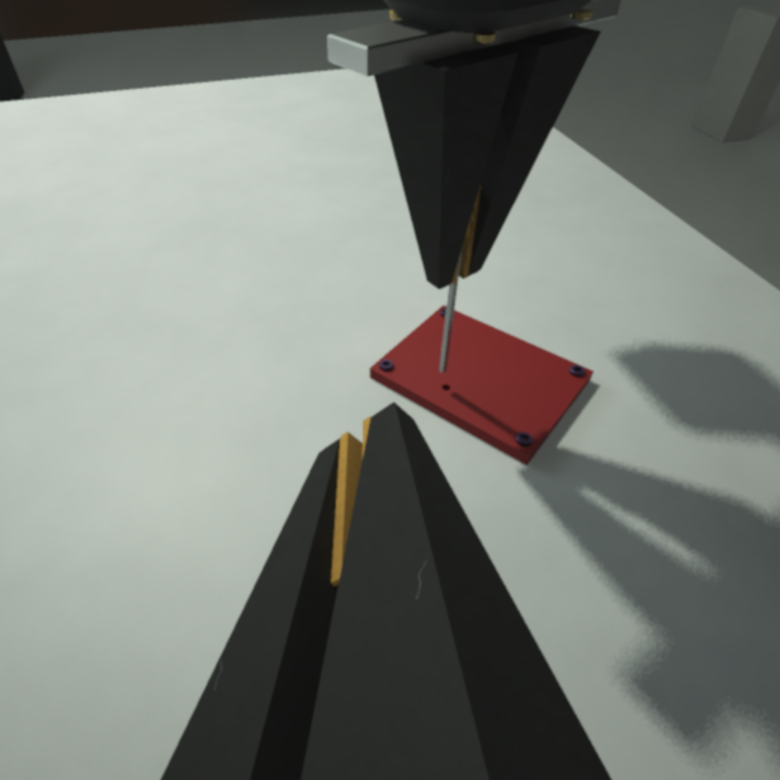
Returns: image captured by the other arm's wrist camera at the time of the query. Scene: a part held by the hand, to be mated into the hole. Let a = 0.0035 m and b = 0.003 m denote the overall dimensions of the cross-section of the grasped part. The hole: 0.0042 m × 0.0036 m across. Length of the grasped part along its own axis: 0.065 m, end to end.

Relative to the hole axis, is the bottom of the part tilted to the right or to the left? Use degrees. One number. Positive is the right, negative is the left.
0
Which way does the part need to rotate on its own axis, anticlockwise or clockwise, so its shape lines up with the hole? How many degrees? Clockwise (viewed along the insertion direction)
Can't tell exactly from this view: somewhere between 50 deg clockwise and 3 deg anticlockwise. A closer look or another angle would help.
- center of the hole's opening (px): [446, 387]
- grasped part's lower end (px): [442, 370]
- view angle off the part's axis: 46 deg
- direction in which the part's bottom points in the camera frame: [0.04, 0.71, 0.70]
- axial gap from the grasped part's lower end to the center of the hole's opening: 9.6 mm
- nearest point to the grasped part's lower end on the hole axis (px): [448, 371]
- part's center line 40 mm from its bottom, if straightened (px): [452, 292]
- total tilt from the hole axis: 1 deg
